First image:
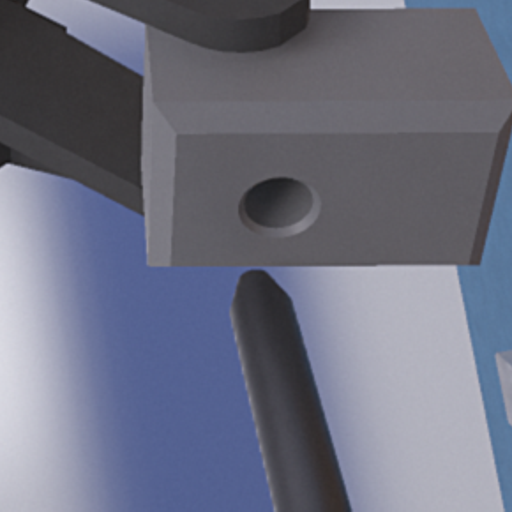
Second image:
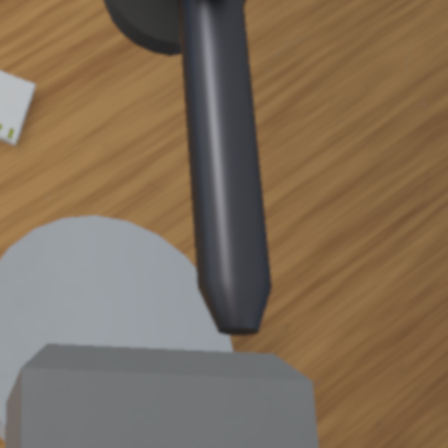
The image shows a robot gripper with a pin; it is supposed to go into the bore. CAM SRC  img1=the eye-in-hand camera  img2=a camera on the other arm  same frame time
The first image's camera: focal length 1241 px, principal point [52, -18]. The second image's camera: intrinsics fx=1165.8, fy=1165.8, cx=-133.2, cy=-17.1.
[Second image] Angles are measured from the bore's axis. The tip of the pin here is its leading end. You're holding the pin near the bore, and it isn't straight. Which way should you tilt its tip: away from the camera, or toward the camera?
away
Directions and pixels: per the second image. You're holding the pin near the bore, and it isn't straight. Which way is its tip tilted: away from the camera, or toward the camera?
toward
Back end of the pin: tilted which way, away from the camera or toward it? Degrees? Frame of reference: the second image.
Away from the camera, 4.1°
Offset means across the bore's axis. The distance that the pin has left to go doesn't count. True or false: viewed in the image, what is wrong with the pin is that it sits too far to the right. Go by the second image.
True
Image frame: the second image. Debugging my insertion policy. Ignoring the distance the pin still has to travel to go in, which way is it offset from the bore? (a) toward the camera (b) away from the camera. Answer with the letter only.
a
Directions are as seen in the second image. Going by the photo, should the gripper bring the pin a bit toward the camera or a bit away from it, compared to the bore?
A bit away from the camera, 1.0 mm.
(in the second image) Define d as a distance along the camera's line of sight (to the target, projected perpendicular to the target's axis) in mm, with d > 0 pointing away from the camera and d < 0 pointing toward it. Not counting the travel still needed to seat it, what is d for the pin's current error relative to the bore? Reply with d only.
-1.0
